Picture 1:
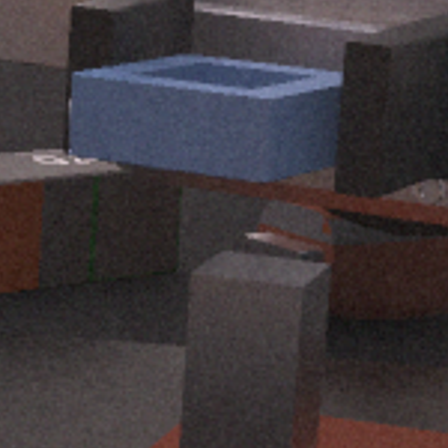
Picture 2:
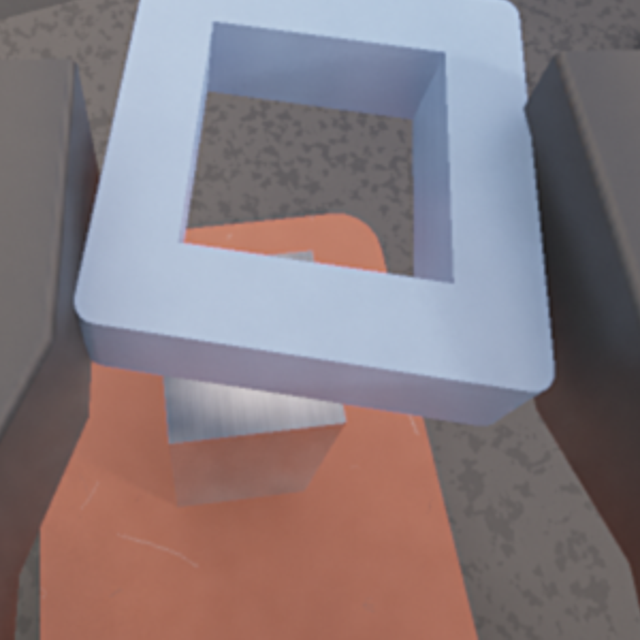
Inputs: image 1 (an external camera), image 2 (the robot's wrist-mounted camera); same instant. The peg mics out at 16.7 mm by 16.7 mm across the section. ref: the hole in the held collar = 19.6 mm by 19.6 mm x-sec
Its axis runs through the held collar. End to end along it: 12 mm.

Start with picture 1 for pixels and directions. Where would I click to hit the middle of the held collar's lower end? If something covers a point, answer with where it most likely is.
(222, 156)
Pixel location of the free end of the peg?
(262, 268)
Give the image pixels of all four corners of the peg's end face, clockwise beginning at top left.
(190, 272), (222, 250), (331, 264), (303, 287)
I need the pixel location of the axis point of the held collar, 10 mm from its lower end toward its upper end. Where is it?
(225, 87)
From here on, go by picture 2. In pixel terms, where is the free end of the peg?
(245, 341)
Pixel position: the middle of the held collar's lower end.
(302, 201)
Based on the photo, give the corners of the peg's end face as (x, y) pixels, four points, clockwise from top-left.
(154, 267), (312, 250), (346, 422), (168, 443)
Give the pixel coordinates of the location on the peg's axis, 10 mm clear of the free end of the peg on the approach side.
(249, 308)
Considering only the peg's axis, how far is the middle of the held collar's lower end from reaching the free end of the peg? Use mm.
17.1 mm
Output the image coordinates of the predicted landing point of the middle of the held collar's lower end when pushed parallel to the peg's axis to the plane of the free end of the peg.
(286, 270)
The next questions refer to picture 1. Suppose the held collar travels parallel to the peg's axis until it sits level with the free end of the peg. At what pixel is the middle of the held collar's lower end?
(214, 272)
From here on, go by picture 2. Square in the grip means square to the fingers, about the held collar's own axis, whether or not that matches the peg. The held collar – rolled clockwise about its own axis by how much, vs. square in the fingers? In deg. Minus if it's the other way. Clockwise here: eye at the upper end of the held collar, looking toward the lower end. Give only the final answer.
9
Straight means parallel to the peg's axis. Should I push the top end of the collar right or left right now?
Left
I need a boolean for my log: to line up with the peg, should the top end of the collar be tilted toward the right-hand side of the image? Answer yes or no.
no
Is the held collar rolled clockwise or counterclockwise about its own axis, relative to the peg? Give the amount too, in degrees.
Clockwise, 14°
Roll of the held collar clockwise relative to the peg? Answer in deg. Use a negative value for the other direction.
14
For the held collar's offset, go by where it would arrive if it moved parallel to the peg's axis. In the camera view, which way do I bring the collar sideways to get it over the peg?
To the left
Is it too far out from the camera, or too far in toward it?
Too far out from the camera, 8.0 mm.
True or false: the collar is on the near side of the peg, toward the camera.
False
